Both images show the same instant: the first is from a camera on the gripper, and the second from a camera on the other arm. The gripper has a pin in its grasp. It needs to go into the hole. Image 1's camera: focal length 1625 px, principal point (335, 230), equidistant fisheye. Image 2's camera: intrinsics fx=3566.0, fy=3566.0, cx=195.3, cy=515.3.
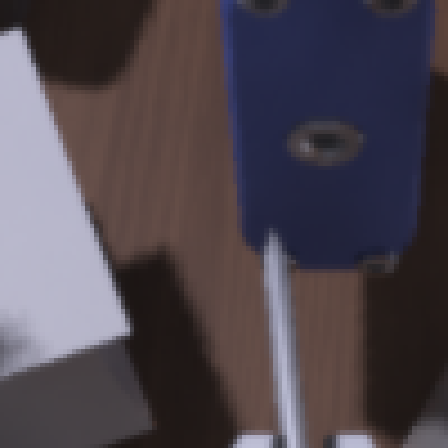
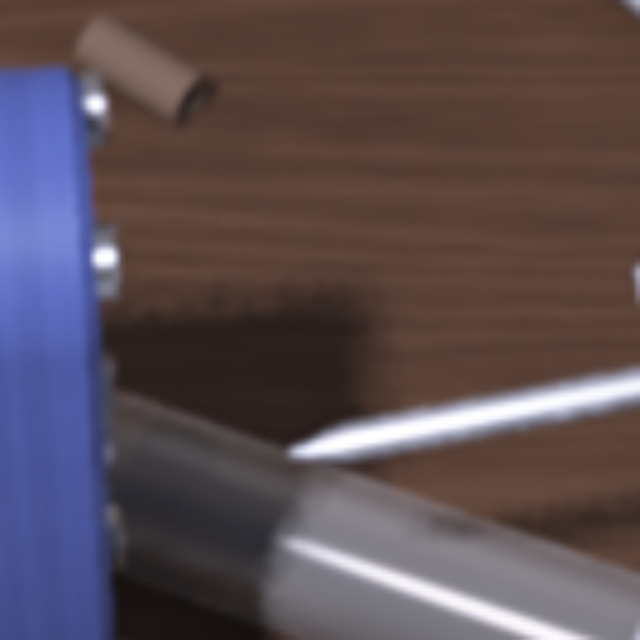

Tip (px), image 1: (272, 232)
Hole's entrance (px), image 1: (324, 146)
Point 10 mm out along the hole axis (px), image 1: (324, 212)
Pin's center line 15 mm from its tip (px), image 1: (283, 337)
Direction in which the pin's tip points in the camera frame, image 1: [-0.11, -0.84, 0.54]
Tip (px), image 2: (289, 454)
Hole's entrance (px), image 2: (115, 412)
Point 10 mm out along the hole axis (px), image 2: (235, 404)
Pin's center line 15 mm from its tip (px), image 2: (468, 419)
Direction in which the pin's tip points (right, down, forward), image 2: [-0.98, 0.19, -0.04]
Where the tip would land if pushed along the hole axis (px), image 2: (120, 464)
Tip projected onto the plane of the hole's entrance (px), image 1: (275, 138)
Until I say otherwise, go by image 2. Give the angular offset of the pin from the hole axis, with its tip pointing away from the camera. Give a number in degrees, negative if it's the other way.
0
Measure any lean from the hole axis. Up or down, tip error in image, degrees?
Down 7°
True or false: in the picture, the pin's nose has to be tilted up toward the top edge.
True
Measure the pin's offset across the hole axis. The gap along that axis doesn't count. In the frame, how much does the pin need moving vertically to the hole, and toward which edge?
4.4 mm, toward the top edge
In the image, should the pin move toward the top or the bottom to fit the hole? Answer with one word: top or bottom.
top
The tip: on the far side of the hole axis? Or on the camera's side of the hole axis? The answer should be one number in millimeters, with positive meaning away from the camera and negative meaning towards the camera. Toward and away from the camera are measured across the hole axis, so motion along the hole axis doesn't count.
-5.0
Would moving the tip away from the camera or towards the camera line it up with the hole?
Away
